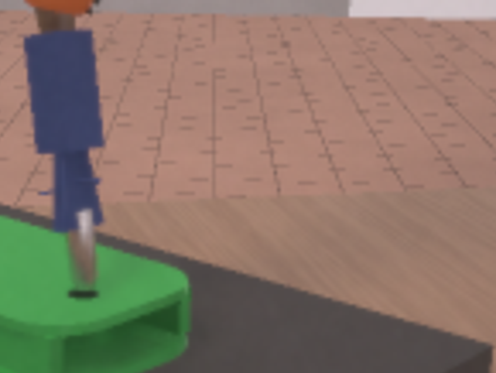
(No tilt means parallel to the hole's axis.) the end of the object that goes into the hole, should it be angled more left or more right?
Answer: left
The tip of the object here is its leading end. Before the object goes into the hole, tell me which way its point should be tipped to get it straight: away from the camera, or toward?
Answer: Away
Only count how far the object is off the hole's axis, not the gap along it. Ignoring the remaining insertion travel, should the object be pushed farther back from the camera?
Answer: Yes.
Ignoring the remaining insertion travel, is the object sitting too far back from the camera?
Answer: No.
